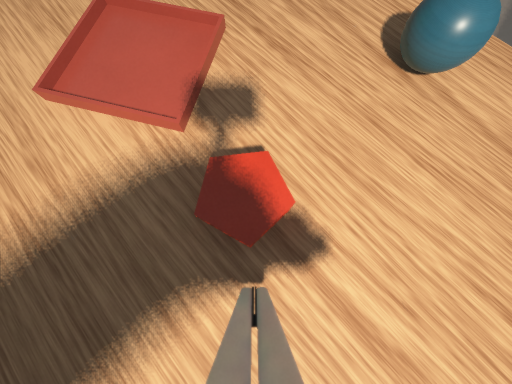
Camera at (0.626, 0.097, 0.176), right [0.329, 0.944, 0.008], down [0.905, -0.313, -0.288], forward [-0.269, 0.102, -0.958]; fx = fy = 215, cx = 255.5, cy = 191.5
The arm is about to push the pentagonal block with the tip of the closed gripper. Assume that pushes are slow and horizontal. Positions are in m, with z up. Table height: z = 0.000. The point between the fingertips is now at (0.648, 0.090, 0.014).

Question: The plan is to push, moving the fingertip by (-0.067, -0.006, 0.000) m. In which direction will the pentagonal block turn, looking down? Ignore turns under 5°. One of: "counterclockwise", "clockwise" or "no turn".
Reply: clockwise

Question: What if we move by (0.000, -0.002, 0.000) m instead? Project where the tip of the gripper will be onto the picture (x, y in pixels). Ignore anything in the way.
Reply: (251, 293)

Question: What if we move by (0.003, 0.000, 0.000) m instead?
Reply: (255, 296)

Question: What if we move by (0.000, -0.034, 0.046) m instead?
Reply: (184, 334)

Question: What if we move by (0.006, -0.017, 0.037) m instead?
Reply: (226, 329)

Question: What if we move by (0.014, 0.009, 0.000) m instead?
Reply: (274, 308)
